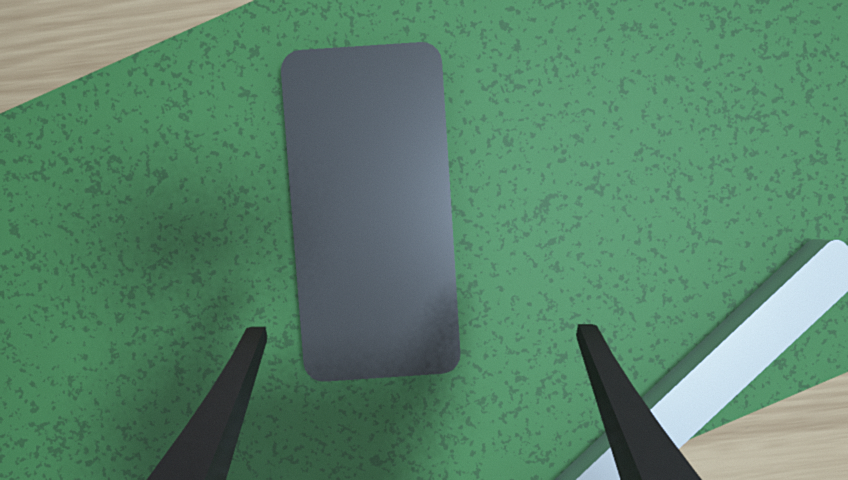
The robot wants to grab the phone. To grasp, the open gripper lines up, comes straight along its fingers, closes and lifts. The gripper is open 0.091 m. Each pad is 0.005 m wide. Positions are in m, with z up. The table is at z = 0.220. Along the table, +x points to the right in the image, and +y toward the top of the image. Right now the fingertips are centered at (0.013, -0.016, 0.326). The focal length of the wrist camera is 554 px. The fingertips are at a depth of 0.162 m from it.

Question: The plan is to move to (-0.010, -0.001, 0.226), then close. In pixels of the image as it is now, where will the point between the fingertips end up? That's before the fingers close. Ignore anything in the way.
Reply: (372, 252)

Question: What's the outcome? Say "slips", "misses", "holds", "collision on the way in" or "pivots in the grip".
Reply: holds
